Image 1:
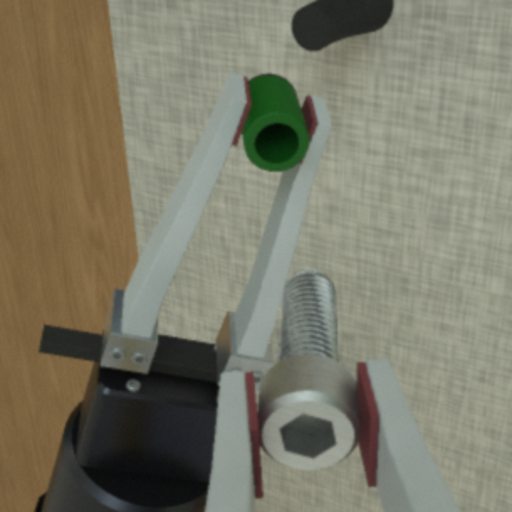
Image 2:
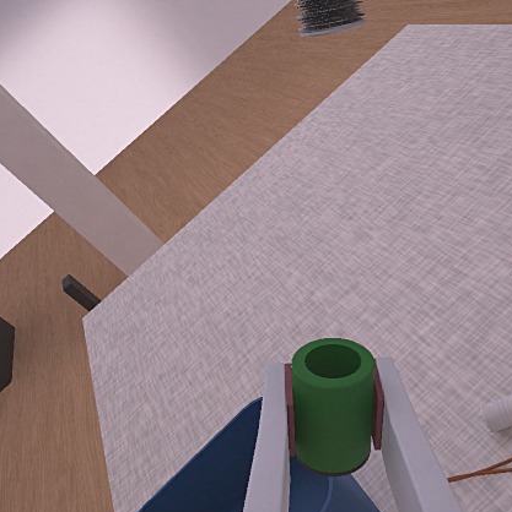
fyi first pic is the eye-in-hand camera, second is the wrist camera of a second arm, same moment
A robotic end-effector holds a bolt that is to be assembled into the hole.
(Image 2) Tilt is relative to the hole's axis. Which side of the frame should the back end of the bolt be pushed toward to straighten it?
Right

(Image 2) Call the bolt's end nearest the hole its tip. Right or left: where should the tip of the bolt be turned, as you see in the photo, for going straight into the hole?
left

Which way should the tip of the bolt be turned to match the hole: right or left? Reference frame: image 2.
Left
